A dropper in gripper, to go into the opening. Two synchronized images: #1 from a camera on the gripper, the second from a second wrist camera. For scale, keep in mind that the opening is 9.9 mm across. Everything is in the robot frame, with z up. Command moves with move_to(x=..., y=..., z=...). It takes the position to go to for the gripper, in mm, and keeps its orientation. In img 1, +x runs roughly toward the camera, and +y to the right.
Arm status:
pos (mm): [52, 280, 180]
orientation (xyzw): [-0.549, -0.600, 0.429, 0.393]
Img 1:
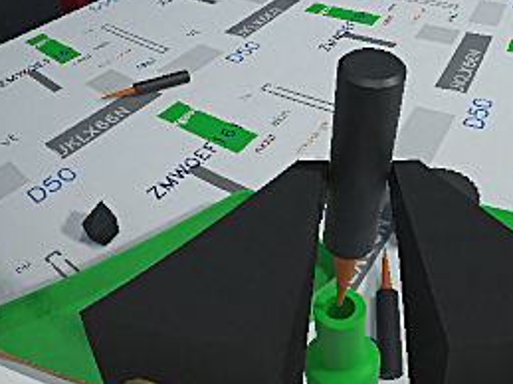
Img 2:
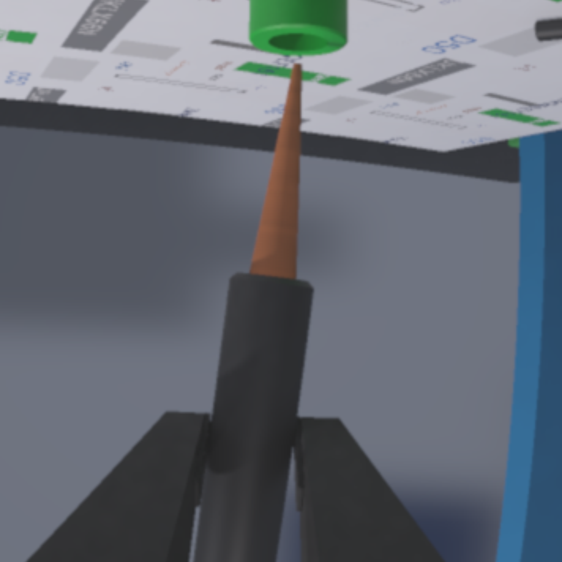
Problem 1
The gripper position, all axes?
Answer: [52, 280, 180]
